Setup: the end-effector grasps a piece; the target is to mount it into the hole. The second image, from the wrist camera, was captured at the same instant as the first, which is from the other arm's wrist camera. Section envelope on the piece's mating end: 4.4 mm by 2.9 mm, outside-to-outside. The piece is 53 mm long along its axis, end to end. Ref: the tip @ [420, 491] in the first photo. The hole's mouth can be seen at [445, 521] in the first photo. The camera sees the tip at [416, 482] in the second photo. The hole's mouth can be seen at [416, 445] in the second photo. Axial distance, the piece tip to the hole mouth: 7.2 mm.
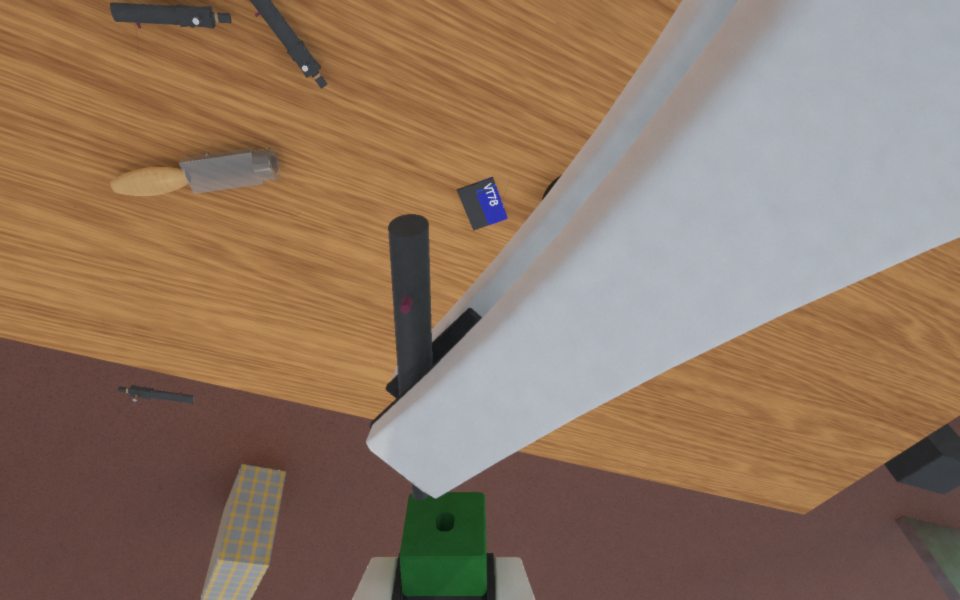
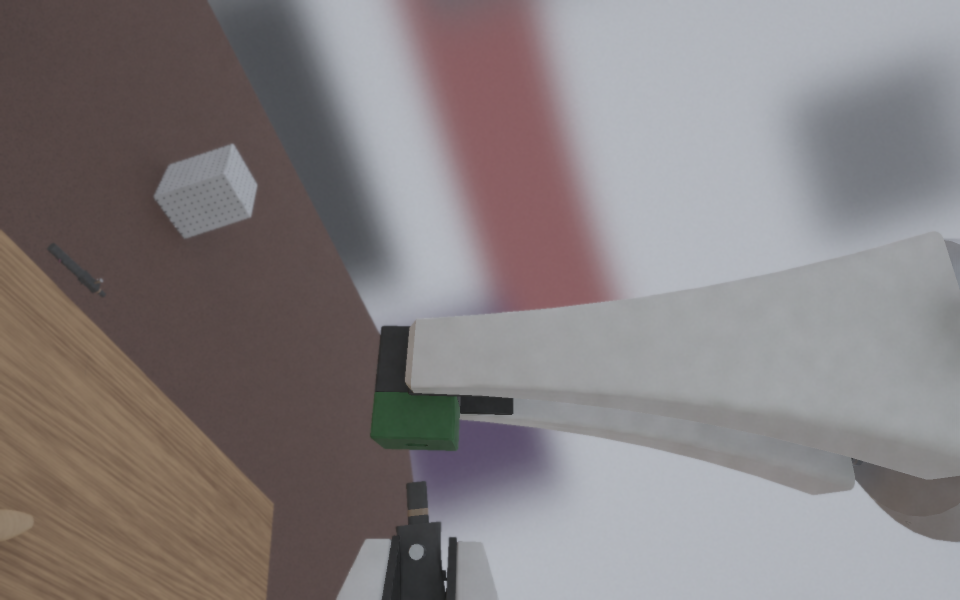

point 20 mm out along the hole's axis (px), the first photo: [442, 434]
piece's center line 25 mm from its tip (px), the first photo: [416, 385]
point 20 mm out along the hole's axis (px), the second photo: [408, 547]
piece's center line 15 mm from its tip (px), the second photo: [420, 558]
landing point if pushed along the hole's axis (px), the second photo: [418, 448]
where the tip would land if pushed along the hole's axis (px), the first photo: [422, 521]
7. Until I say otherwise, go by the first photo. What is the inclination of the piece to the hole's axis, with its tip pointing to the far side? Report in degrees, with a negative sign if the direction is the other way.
7.9
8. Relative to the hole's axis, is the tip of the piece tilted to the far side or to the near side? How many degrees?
7.9 degrees to the far side
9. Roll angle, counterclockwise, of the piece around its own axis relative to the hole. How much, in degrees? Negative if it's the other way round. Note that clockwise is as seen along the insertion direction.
-1.8
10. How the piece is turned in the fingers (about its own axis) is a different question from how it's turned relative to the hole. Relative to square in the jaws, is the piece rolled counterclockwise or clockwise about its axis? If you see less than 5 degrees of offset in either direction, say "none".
none
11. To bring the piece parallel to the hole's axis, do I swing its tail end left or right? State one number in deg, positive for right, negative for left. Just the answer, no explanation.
-0.3
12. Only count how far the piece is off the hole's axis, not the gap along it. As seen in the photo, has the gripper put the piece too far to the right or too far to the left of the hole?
It has put it too far to the left.
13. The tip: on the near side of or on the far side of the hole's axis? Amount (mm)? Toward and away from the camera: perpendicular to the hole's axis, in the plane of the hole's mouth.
0.5 mm to the far side
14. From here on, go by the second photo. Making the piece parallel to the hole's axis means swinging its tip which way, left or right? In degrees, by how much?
7.6 degrees right
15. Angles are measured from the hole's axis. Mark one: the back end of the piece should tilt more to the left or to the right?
left
